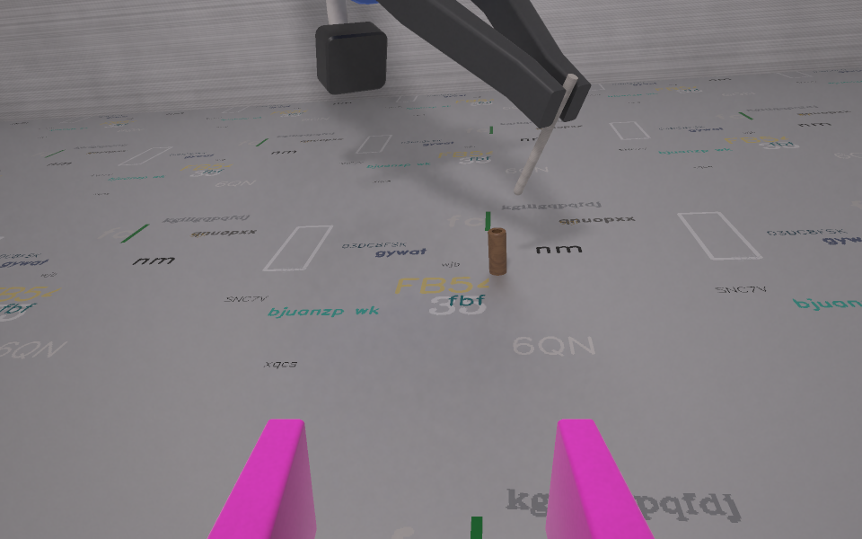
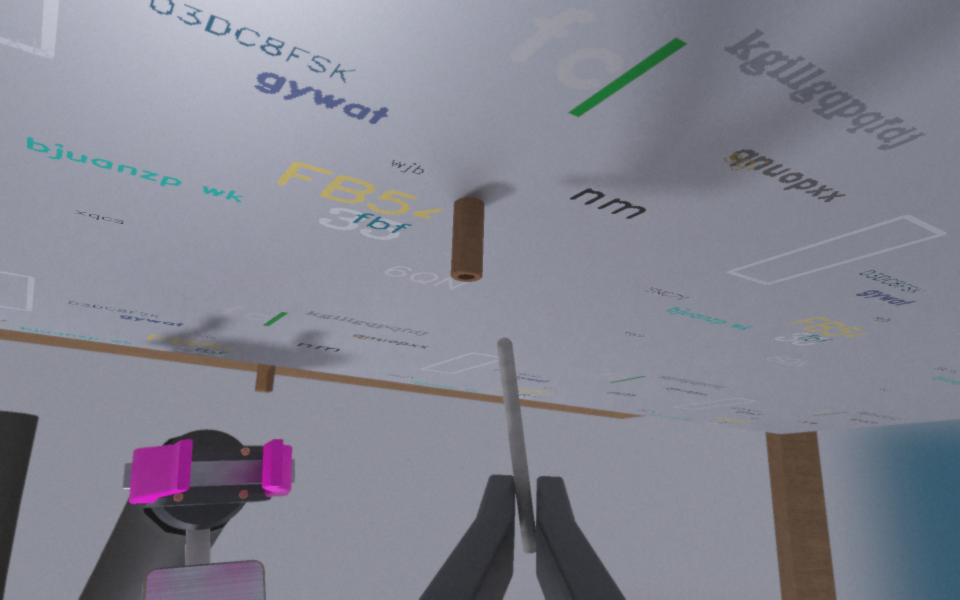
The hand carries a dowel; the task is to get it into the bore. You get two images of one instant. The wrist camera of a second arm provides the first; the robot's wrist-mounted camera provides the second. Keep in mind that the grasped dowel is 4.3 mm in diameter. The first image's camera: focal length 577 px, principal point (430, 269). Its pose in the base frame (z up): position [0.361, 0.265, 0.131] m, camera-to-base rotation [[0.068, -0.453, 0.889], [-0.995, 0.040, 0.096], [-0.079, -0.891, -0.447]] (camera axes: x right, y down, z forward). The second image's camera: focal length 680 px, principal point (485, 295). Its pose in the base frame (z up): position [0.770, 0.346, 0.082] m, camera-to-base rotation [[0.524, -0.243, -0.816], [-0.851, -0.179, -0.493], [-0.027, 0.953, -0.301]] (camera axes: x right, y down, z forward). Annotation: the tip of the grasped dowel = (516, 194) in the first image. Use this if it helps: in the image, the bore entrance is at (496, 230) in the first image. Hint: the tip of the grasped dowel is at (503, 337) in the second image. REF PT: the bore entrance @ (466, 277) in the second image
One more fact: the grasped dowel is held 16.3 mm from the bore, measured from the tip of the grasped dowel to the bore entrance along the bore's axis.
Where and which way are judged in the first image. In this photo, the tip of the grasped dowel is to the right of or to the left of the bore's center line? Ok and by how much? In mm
Right, 10 mm
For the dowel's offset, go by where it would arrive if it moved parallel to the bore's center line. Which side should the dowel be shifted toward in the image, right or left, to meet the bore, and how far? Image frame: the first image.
Left, 10 mm
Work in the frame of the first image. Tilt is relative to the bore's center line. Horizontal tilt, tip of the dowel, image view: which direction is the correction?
Right
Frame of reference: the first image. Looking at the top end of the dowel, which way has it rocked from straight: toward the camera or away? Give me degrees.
Toward the camera, 17°
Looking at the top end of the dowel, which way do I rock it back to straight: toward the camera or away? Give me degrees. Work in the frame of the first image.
Away from the camera, 17°
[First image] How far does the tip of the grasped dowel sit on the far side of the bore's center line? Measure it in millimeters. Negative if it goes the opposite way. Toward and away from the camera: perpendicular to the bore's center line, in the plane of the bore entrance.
5
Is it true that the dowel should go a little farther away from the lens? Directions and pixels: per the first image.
No
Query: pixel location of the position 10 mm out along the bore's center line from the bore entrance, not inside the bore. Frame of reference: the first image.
(496, 211)
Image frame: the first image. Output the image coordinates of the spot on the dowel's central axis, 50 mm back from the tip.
(561, 101)
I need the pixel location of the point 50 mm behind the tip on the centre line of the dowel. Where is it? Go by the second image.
(525, 512)
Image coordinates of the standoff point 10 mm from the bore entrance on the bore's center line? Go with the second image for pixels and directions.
(465, 312)
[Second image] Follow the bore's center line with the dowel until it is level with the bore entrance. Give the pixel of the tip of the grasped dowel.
(504, 280)
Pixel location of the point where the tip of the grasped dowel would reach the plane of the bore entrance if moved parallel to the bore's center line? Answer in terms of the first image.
(516, 226)
